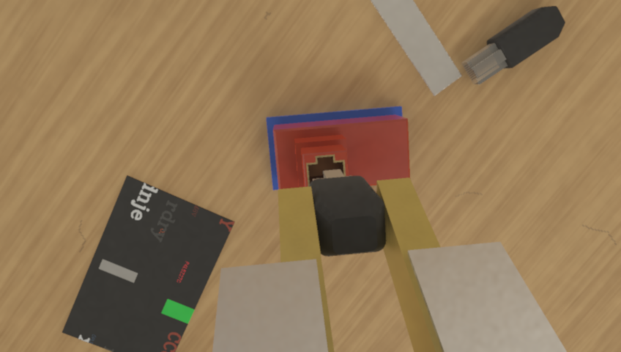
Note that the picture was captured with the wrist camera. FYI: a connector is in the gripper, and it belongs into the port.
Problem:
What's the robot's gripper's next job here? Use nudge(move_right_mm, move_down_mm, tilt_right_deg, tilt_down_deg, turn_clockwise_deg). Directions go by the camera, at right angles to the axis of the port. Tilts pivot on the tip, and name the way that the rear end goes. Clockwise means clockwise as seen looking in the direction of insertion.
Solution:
nudge(0.0, -0.1, 0, 0, 0)
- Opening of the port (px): [326, 173]
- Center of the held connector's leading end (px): [332, 187]
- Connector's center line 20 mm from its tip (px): [340, 204]
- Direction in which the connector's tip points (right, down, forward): [-0.05, -0.19, 0.98]
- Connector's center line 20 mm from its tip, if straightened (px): [340, 204]
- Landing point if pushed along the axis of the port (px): [326, 173]
